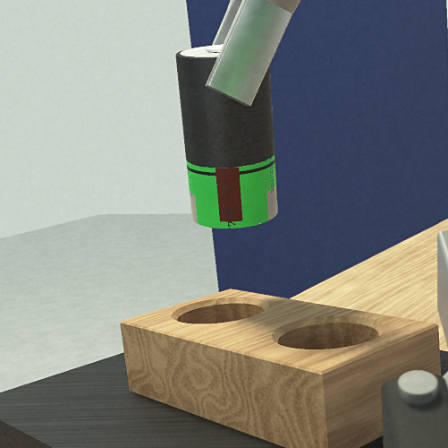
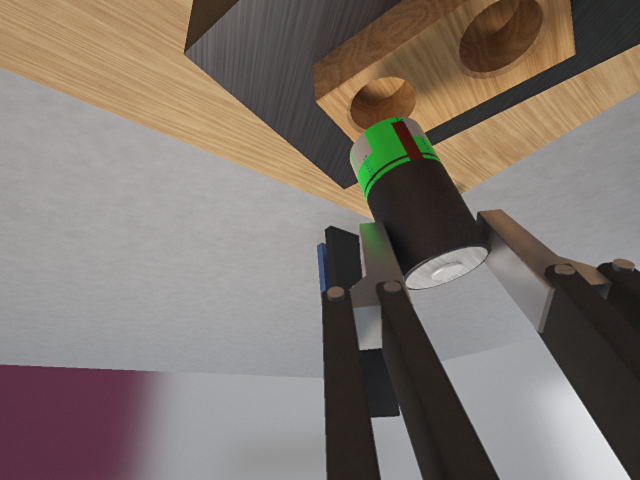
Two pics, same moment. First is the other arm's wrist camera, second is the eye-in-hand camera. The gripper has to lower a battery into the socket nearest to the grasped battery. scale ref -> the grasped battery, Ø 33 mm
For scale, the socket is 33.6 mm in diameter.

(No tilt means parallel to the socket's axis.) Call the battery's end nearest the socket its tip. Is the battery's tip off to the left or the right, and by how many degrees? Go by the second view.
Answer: The left, 11°

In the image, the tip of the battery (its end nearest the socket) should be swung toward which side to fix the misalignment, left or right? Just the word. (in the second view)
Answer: right

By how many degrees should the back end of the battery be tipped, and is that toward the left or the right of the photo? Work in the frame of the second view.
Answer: 11°, toward the left.

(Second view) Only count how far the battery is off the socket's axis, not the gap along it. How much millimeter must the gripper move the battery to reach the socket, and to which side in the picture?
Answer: 2.9 mm to the right

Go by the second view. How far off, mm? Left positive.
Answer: 2.9 mm

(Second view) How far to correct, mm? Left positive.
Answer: -2.9 mm

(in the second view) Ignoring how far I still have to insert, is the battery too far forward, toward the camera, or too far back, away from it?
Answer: It's too far forward.
